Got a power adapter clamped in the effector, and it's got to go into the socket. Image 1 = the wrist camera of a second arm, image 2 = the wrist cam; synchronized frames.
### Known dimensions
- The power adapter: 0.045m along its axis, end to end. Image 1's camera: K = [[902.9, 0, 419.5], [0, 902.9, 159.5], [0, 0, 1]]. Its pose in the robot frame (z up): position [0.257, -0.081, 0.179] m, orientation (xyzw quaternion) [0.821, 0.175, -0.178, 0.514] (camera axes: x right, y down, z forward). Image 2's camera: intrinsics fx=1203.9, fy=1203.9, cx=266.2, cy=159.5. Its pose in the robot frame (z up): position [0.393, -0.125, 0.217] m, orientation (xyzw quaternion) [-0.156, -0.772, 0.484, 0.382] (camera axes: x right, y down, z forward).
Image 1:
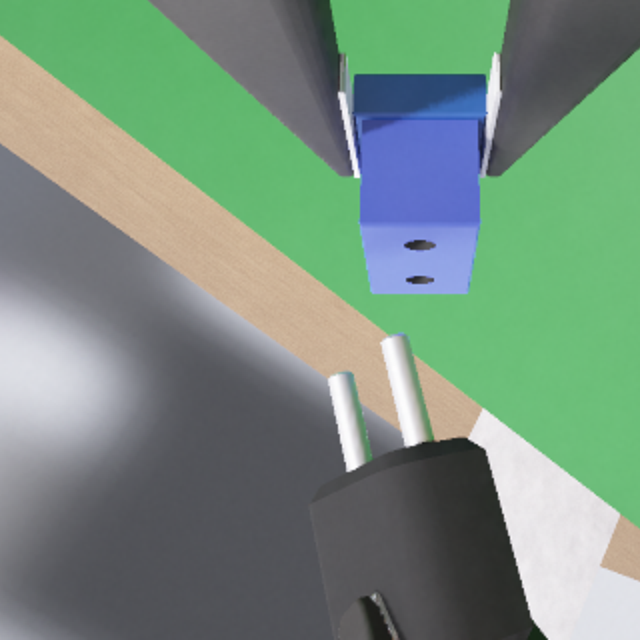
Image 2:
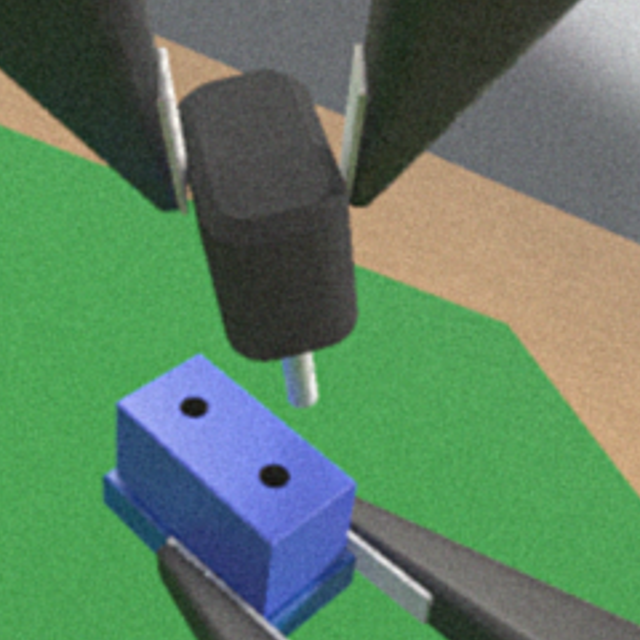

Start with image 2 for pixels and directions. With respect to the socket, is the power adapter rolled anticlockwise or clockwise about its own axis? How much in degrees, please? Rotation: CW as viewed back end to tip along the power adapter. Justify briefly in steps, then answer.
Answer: Across its tip, its midline runs from (274, 352) to (300, 345)
Matched to the socket, that would run from (278, 357) to (297, 340)
So it's rolled about 31° clockwise
So: clockwise, 31 degrees
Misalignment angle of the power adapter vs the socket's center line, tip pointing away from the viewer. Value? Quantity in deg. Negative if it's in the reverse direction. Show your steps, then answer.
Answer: Tip at (287, 349)
30 mm back along its center line: (267, 218)
If it were straight, that would be at (305, 193)
The difference has a component of 23.3 px toward the viewer
At about 4.22 px/mm, that's 23.3 / 4.22 = 5.5 mm
Its back end leans asin(5.5 / 30) = 11° that way, so its tip points away from the viewer
So: 11
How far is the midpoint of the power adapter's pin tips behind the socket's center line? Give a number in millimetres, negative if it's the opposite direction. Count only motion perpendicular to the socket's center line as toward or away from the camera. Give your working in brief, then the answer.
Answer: Image 2: tip at (287, 349), socket at (233, 440)
Image 1: tip at (366, 356), socket at (419, 263)
Let g be the gap along the axis, d the offset away from image 2's camera, and s the offset to the right in image 2
s ≈ 7.2 mm
In image 2 it looks 14.6 mm out along the axis: 0.68 g + 0.74 d - 0.02 s = 14.6
In image 1 it looks 14.8 mm out along the axis: 0.95 g + 0.21 d - 0.23 s = 14.8
Solving: g = 16.2 mm, d = 5.0 mm
So: 5.0
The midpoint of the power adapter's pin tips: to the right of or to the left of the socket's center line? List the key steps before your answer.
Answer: Tip at (287, 349), socket at (233, 440)
Gap along the axis ≈ 16.1 mm
Pushed straight in, it lands at (279, 421)
Its miss has a component of 44.5 px to the right
Scale that way ≈ 6.17 px/mm
Offset = 44.5 / 6.17 = 7.2 mm
So: right
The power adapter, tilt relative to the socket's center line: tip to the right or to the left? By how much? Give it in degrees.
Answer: right, 9 degrees
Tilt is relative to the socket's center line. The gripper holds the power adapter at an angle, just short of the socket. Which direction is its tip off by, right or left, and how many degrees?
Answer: Right, 9 degrees
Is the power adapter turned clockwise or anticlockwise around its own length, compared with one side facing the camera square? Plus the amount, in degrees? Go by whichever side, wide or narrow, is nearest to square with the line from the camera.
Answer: anticlockwise, 7 degrees
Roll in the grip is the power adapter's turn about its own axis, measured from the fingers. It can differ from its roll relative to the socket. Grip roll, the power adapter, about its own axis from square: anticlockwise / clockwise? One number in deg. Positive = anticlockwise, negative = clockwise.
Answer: 12
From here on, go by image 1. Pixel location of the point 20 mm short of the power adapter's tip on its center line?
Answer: (395, 484)
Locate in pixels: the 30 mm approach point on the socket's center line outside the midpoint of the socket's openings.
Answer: (419, 447)
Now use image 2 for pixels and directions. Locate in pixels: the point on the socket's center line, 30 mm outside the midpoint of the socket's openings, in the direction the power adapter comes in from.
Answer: (244, 298)
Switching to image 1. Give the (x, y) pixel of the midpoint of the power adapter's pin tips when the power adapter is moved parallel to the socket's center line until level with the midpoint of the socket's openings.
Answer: (368, 260)
